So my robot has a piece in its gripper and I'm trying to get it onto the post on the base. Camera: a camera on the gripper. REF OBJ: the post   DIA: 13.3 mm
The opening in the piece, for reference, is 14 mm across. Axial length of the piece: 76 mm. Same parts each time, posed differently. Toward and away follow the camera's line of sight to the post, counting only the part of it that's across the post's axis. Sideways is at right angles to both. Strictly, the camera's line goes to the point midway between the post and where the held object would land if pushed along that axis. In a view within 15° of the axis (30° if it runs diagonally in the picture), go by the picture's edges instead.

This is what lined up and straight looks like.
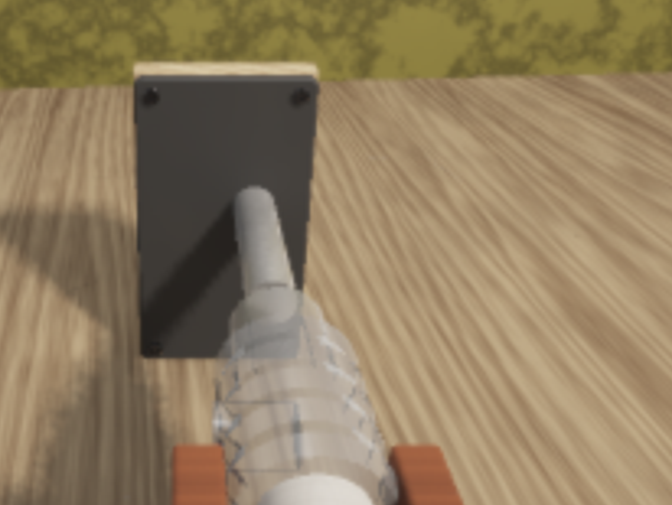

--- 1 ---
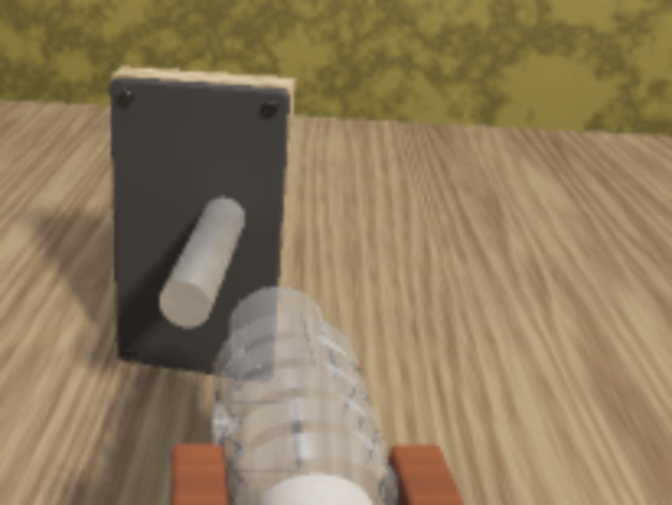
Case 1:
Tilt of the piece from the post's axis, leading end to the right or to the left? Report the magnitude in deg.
left, 14 deg
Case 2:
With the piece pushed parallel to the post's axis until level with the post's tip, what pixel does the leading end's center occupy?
(277, 319)

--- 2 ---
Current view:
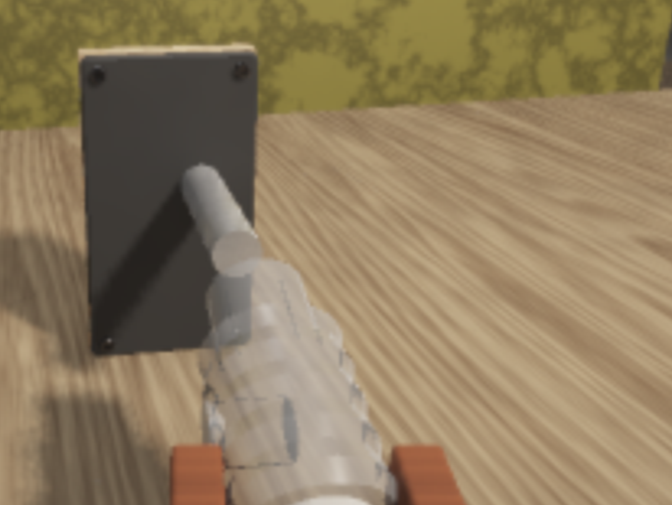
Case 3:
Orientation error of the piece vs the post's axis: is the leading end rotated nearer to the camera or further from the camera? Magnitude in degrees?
nearer, 17 deg
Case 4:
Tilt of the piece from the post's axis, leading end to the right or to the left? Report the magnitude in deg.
right, 10 deg
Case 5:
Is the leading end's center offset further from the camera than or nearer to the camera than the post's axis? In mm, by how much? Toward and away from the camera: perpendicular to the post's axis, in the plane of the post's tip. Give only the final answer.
further, 1.4 mm
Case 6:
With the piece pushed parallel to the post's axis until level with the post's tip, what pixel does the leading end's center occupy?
(237, 259)

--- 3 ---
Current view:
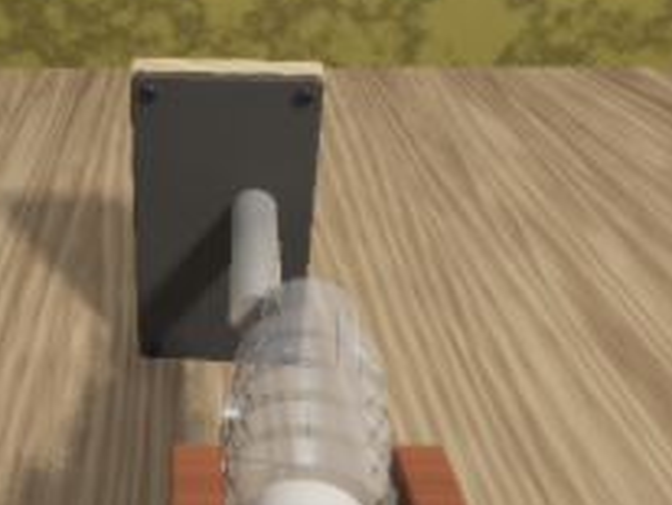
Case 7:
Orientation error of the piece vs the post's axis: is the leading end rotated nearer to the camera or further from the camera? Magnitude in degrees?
nearer, 2 deg
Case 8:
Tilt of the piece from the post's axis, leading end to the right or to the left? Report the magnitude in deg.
right, 5 deg
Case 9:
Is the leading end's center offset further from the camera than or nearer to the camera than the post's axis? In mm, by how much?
nearer, 0.5 mm
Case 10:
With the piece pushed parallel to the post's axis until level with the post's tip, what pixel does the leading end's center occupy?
(308, 313)

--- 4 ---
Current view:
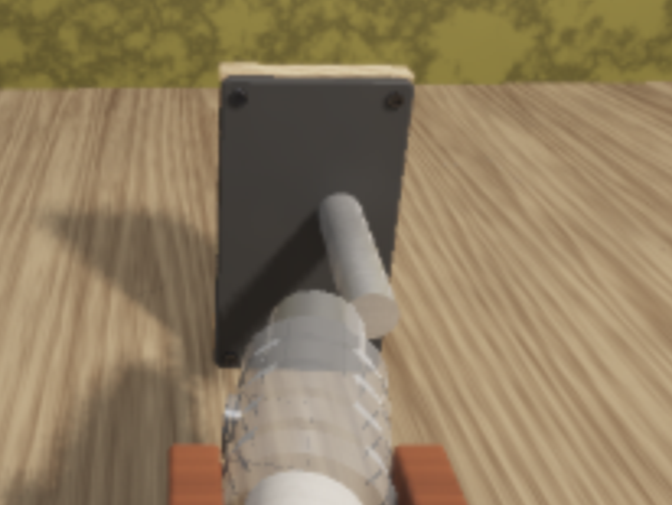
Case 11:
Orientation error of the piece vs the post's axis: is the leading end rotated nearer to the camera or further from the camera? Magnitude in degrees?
further, 3 deg
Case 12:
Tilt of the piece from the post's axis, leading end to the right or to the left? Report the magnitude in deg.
right, 8 deg
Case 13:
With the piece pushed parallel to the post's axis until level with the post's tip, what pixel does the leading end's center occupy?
(314, 325)

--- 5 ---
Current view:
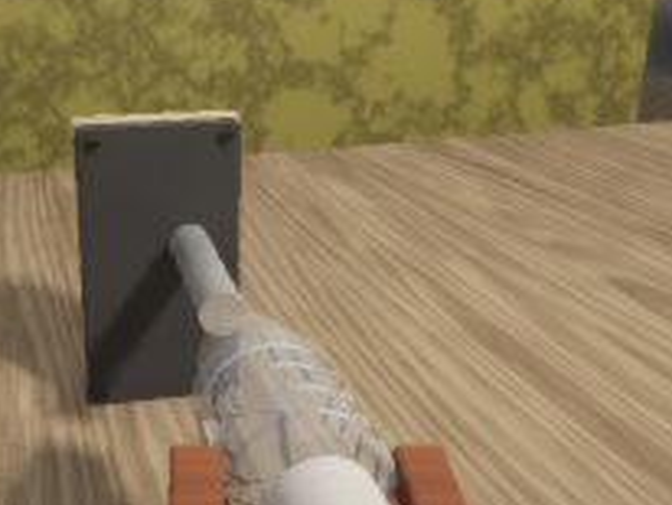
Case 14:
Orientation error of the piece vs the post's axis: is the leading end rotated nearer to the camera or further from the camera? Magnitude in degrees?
further, 2 deg
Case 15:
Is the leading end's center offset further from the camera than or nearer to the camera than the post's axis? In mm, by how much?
nearer, 1.8 mm
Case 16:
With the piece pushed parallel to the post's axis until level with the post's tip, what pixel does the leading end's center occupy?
(221, 308)

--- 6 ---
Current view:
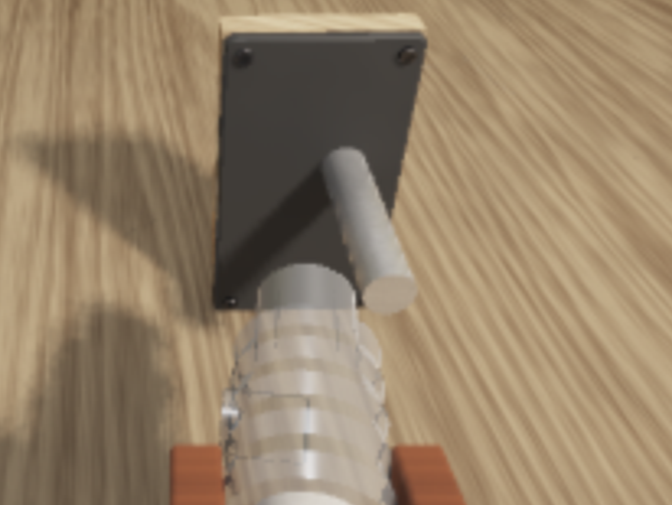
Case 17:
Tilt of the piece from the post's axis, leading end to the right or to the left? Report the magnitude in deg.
right, 9 deg
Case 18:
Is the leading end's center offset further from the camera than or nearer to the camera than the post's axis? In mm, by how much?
nearer, 8.5 mm
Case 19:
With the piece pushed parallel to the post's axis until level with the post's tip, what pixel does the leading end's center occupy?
(304, 291)
